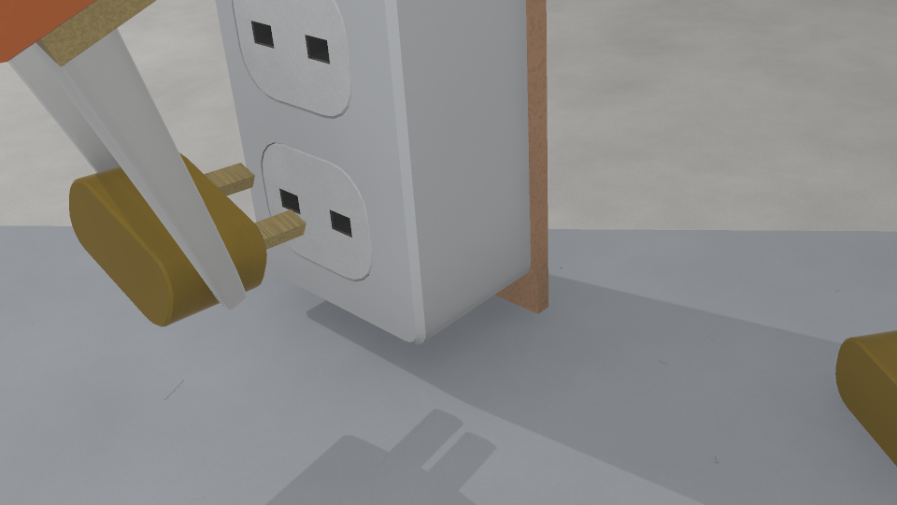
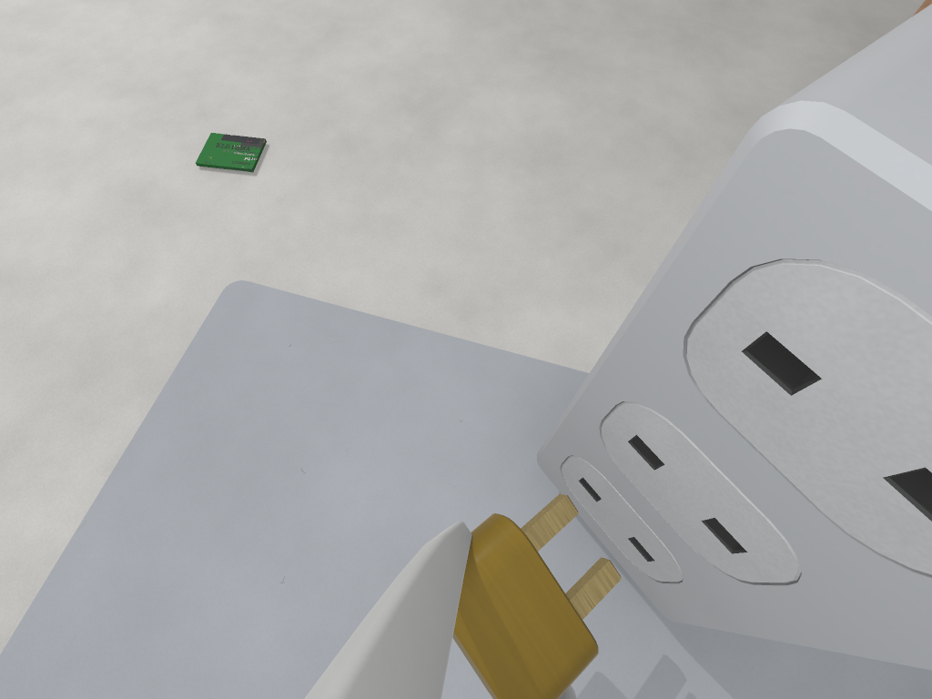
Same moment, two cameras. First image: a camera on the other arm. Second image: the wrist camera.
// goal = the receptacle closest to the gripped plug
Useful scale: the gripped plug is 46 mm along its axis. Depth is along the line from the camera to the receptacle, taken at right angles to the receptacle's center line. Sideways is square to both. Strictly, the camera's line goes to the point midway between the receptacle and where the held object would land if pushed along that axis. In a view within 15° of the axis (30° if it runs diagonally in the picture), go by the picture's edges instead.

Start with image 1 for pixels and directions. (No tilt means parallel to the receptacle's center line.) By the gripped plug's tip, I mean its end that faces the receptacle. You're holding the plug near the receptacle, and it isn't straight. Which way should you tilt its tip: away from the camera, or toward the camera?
toward

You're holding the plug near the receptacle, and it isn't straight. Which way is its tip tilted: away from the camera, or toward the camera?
away

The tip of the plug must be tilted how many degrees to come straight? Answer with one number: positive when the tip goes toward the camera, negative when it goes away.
+4°

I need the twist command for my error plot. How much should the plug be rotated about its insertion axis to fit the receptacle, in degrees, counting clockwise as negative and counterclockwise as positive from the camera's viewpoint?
20°

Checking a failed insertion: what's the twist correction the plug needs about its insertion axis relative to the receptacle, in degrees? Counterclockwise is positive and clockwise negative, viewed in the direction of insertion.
20°

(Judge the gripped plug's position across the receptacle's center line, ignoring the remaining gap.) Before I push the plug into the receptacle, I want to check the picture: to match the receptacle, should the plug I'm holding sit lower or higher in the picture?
lower

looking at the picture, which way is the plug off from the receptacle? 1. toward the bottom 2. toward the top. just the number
2

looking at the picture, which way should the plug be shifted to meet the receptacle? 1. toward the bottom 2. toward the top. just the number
1

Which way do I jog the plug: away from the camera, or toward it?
away

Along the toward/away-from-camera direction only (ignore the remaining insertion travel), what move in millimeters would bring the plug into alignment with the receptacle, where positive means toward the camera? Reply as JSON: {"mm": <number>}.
{"mm": -2.7}

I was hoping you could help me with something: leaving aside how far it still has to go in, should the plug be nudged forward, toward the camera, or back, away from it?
back

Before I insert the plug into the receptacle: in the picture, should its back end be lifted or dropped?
Dropped

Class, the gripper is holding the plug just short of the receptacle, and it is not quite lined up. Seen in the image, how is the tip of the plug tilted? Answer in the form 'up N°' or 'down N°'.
down 5°
